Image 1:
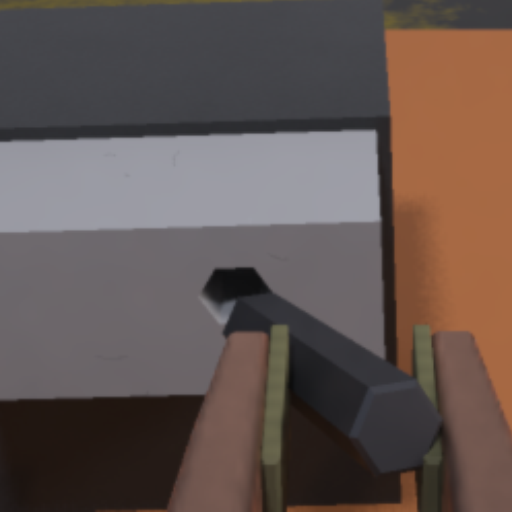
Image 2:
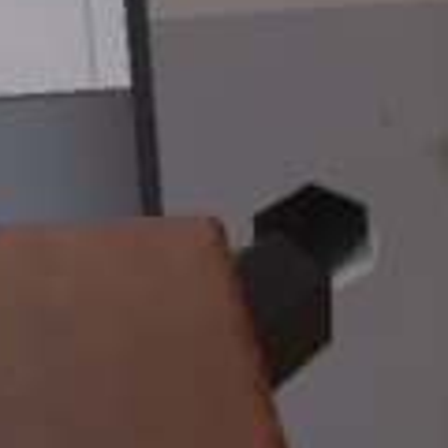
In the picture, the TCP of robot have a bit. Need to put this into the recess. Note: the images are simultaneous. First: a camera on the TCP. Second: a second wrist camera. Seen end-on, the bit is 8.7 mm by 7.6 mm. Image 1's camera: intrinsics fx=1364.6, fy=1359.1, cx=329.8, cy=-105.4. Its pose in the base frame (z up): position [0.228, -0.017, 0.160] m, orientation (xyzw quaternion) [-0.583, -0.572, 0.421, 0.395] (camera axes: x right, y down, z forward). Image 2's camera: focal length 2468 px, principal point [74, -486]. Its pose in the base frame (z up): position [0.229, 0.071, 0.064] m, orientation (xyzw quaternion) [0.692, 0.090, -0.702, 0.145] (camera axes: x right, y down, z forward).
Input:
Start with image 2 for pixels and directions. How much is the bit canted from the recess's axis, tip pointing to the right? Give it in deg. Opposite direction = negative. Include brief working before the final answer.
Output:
Tip at [280, 296]
10 mm back along its center line: [221, 342]
If it were straight, that would be at [292, 398]
The difference has a component of 63.2 px to the left
At about 16.33 px/mm, that's 63.2 / 16.33 = 3.9 mm
Its tail end leans asin(3.9 / 10) = 23° that way, so its tip points to the right
Answer: 23
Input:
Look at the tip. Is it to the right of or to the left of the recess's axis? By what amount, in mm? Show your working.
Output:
Tip at [280, 296], recess at [314, 241]
Gap along the axis ≈ 10.3 mm
Pushed straight in, it lands at [268, 202]
Its miss has a component of 40.2 px to the left
Scale that way ≈ 14.49 px/mm
Offset = 40.2 / 14.49 = 2.8 mm
Answer: Left, 2.8 mm
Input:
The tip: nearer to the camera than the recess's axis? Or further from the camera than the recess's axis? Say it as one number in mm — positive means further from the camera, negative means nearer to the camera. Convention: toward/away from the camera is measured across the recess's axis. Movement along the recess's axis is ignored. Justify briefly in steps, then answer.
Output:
Image 2: tip at [280, 296], recess at [314, 241]
Image 1: tip at [257, 326], recess at [236, 295]
Let g be the gap along the axis, d the offset away from image 2's camera, and s the offset to the right in image 2
s ≈ -2.8 mm
In image 2 it looks 3.1 mm out along the axis: 0.59 g + 0.81 d + 0.01 s = 3.1
In image 1 it looks 2.8 mm across the axis (right is positive): -0.97 d + 0.23 s = 2.8
Solving: g = 10.2 mm, d = -3.6 mm
Answer: -3.6
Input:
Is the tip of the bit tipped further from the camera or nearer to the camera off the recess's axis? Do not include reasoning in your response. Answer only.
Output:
Further
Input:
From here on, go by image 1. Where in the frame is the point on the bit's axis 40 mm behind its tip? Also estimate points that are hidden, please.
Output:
[371, 409]
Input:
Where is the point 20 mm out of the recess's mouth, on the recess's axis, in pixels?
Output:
[223, 405]
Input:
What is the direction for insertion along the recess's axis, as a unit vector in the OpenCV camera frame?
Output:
[0.01, -0.33, 0.94]
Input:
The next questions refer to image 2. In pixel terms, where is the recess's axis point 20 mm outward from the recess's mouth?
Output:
[343, 437]
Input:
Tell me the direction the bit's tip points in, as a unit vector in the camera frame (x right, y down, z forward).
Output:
[0.43, 0.00, 0.90]
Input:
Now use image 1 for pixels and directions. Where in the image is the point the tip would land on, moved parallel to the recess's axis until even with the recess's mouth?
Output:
[261, 274]
